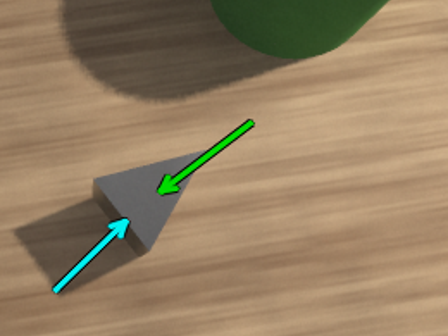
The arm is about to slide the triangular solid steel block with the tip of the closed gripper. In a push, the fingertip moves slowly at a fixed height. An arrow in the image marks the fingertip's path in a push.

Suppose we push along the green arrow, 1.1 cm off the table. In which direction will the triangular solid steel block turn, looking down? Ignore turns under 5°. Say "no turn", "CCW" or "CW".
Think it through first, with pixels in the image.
The push goes from (250, 123) to (161, 191).
In the image, it goes mostly left.
The center of mass is at (144, 201). Projected to the push's height, it's at (142, 205).
The push's line passes through the center of mass.
Pushing left, through the center of mass, slides it with almost no turn.
Answer: no turn
